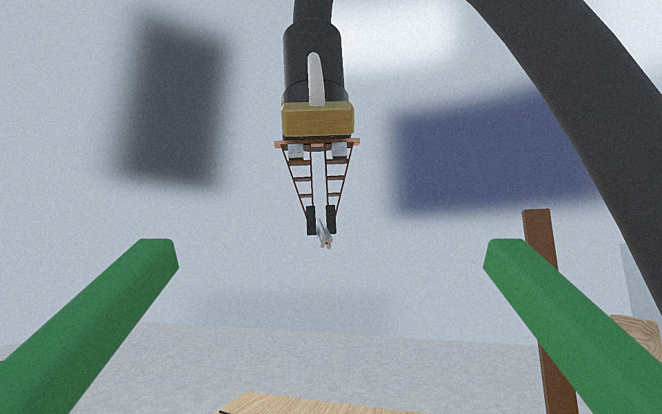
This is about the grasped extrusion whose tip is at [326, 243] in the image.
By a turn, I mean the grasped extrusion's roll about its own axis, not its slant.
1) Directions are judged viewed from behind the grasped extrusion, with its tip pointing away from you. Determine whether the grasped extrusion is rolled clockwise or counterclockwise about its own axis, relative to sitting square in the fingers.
counterclockwise

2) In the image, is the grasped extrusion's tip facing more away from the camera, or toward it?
toward

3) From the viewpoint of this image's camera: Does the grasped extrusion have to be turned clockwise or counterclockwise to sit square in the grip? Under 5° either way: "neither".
counterclockwise

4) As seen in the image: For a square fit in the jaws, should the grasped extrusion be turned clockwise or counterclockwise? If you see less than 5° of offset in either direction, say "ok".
counterclockwise
